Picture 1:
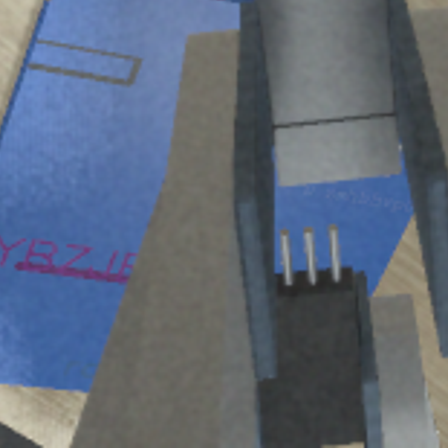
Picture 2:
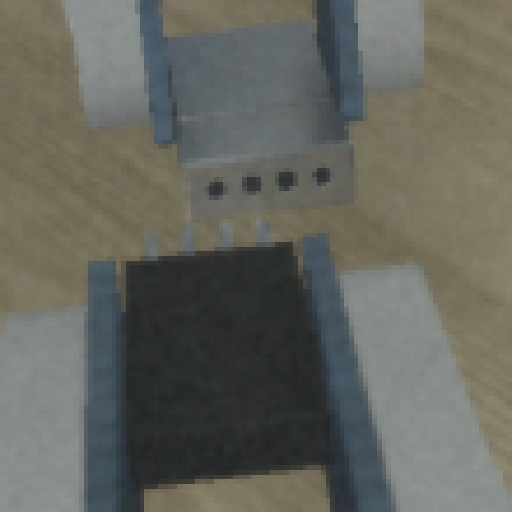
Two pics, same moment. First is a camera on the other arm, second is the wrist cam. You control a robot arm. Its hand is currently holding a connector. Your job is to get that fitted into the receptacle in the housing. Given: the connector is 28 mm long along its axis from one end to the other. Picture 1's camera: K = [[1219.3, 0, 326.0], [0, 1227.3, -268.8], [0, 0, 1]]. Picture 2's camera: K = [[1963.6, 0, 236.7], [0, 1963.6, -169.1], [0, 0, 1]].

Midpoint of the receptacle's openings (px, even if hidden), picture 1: (339, 167)
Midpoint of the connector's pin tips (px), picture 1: (296, 230)
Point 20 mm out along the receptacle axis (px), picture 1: (354, 318)
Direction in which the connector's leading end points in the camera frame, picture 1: [-0.07, -0.95, -0.31]
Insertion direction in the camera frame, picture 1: [-0.09, -0.94, -0.34]
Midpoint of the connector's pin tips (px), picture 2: (205, 230)
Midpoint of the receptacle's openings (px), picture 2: (269, 184)
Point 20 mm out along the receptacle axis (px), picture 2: (303, 327)
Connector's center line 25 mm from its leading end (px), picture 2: (228, 427)
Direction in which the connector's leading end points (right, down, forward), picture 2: [-0.07, -0.25, 0.97]
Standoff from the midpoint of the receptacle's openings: 6.9 mm
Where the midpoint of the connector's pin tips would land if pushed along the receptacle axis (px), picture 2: (198, 185)
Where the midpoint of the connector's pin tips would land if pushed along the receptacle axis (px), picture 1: (289, 176)

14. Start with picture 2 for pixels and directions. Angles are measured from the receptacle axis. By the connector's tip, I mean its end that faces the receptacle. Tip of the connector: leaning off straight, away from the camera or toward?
Away

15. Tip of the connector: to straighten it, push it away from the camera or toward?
Toward

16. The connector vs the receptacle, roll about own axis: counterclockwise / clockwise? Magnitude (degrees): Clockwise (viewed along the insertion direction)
0.0 degrees

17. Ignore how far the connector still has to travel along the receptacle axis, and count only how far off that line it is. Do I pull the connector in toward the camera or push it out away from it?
Push it out away from the camera, 1.0 mm.

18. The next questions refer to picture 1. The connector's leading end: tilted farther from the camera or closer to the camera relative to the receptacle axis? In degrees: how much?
Farther, 1.8 degrees

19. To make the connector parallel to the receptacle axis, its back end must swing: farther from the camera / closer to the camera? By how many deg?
Farther, 1.8 degrees

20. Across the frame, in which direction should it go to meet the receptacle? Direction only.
right

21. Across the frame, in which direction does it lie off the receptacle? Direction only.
left
